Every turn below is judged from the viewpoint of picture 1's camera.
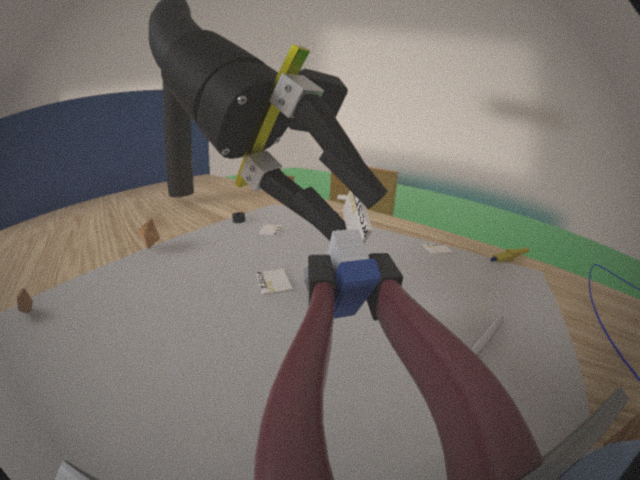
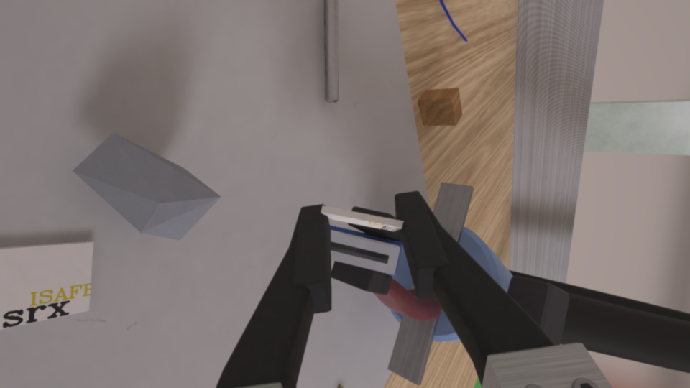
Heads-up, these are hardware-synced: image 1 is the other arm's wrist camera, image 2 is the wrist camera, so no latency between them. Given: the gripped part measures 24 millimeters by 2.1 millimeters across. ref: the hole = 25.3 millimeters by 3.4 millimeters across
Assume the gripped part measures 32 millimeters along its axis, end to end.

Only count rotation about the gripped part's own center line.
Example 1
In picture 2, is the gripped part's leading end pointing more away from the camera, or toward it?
Away
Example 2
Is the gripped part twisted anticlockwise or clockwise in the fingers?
Anticlockwise
